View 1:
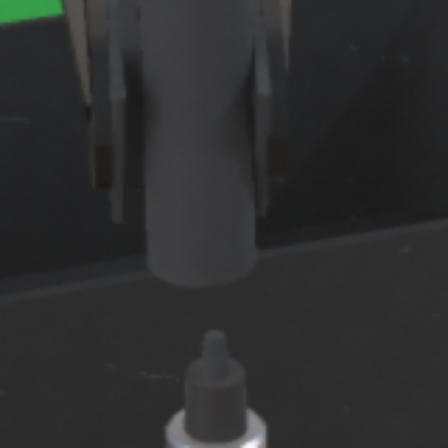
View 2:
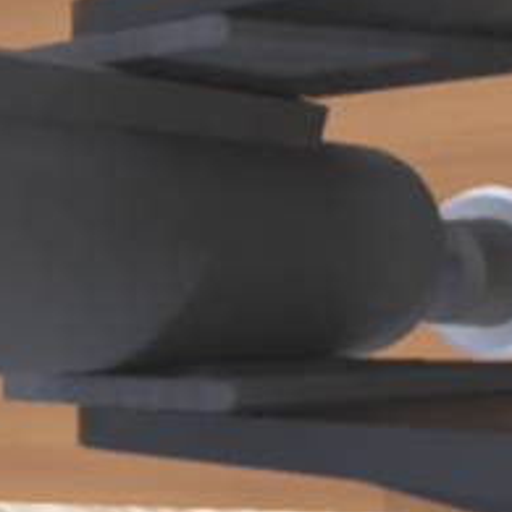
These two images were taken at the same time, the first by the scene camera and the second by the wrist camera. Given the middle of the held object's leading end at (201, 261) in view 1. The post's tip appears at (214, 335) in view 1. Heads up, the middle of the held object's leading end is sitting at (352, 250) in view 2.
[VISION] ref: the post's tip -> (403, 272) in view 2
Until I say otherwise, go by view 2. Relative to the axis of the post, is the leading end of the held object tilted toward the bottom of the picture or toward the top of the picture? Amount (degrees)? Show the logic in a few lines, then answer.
Leading end at (352, 250)
30 mm back along its center line: (65, 240)
If it were straight, that would be at (63, 244)
The difference has a component of 4.1 px toward the top of the picture
At about 20.17 px/mm, that's 4.1 / 20.17 = 0.2 mm
Its rear end leans asin(0.2 / 30) = 0° that way
So: 0°
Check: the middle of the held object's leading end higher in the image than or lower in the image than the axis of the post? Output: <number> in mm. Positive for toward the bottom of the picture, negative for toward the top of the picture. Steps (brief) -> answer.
Leading end at (352, 250), post at (403, 272)
Gap along the axis ≈ 9.5 mm
Pushed straight on, it lands at (421, 251)
Its miss has a component of 20.9 px toward the top of the picture
Scale that way ≈ 15.18 px/mm
Offset = 20.9 / 15.18 = 1.4 mm
So: -1.4
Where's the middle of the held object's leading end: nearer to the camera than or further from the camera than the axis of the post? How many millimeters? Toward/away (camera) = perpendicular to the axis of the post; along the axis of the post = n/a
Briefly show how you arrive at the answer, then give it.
View 2: leading end at (352, 250), post at (403, 272)
View 1: leading end at (201, 261), post at (214, 335)
Let g be the gap along the axis, d the offset away from view 2's camera, and s the offset downward in view 2
s ≈ -1.4 mm
In view 2 it looks 3.1 mm out along the axis: 0.45 g + 0.89 d + 0.01 s = 3.1
In view 1 it looks 8.8 mm out along the axis: 0.85 g - 0.52 d + 0.02 s = 8.8
Solving: g = 9.6 mm, d = -1.3 mm
So: Nearer, 1.3 mm
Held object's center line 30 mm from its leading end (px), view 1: (195, 38)
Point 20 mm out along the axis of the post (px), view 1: (212, 190)
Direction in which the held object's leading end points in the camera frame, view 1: [0.02, 0.92, 0.39]
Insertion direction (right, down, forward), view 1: [0.02, 0.92, 0.39]
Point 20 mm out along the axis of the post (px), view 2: (246, 272)
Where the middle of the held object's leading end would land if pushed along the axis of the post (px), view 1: (202, 330)
